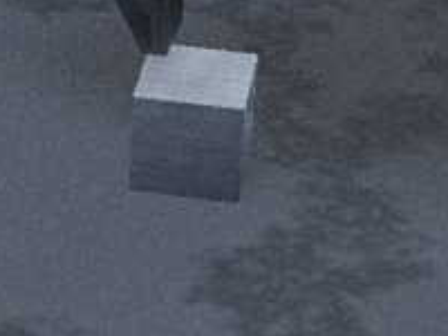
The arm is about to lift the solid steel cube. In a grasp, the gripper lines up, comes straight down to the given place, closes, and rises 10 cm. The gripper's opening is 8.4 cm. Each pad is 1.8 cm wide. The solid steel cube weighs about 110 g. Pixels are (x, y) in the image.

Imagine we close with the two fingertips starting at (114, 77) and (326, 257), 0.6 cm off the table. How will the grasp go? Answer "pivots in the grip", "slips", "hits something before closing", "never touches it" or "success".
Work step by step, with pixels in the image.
Way in: clear.
The fingers overlap it by 1.9 cm from their tips.
Width at the pads: 3.4 cm
Once gripped, the pads press on it head-on.
Weight: about 110 g
Center of mass: (193, 121), 0.0 cm horizontally from the middle of where it's gripped
The pads can hold that.
Answer: success
